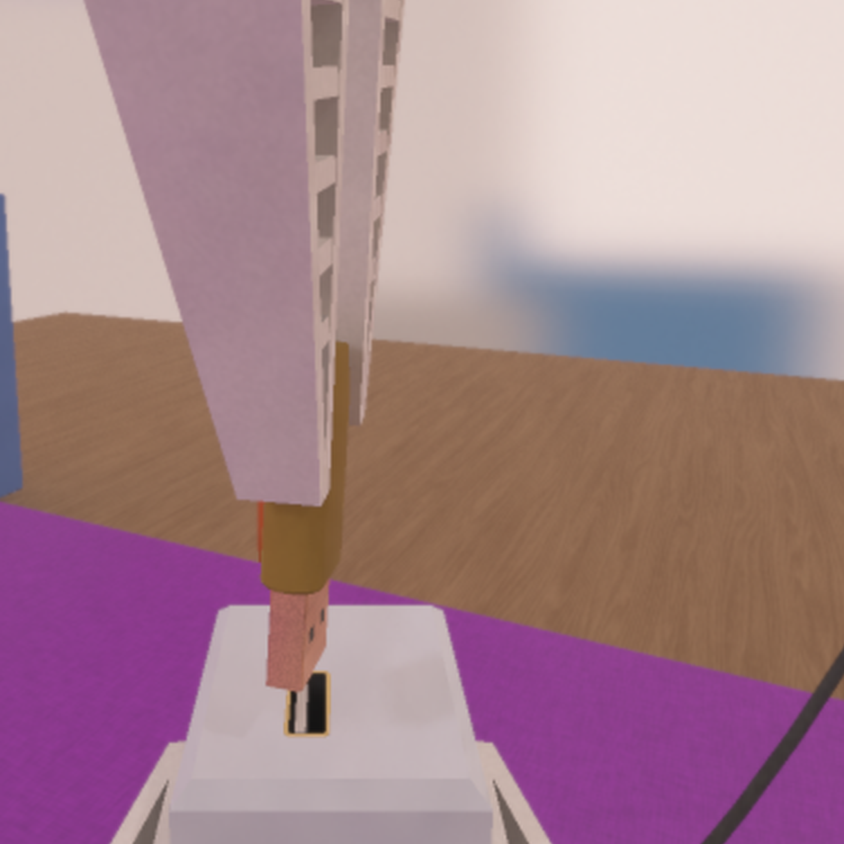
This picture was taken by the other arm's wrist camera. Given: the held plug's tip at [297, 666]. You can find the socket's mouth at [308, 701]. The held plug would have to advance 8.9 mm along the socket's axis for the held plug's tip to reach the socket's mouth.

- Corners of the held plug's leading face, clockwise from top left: [293, 642], [326, 648], [301, 693], [265, 687]
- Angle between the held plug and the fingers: 14.6°
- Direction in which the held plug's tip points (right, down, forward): [-0.05, 1.00, 0.06]
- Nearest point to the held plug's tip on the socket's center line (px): [307, 641]
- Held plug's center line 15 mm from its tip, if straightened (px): [296, 555]
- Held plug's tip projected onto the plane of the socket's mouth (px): [297, 730]

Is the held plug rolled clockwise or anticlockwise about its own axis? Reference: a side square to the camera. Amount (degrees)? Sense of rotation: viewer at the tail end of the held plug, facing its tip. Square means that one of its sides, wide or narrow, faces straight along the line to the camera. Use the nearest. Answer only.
Clockwise, 14.3°

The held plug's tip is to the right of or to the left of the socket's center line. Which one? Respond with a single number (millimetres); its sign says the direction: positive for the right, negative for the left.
-1

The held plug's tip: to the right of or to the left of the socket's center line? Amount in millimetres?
Left, 1 mm

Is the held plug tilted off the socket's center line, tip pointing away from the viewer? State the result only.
No

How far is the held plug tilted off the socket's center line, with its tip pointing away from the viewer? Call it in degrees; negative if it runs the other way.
-7.5

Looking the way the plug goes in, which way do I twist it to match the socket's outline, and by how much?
Counterclockwise, 13.6°

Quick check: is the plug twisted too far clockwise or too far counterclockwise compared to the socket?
clockwise

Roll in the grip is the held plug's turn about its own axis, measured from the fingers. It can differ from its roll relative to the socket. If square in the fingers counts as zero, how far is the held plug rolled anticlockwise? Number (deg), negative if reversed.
-0.3

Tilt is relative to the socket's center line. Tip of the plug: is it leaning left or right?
Left.

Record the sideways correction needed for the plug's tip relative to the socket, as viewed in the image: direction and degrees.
Right, 3.3°

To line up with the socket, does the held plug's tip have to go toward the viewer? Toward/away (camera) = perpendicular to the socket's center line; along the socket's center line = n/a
No

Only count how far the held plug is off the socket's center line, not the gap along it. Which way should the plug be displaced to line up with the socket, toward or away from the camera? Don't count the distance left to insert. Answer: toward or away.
away
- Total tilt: 8.2°
